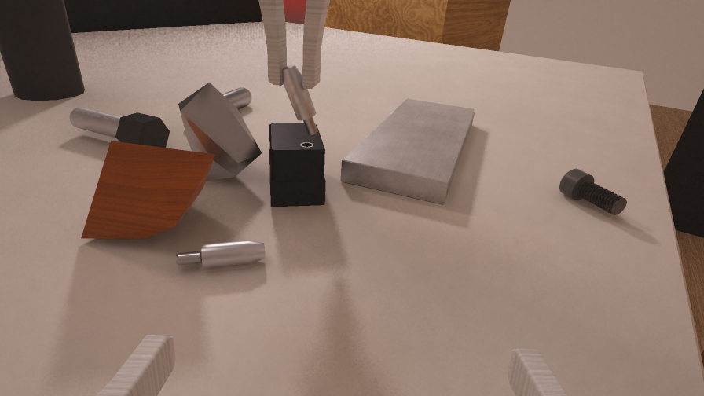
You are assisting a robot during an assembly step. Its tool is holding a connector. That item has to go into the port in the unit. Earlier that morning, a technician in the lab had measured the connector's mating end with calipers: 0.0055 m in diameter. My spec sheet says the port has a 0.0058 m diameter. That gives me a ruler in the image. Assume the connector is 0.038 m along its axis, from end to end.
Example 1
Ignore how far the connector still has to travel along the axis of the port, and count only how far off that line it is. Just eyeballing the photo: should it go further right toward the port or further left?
It should go further left.

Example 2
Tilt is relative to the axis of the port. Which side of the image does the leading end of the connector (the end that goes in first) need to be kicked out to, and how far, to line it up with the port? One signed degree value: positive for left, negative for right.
21°
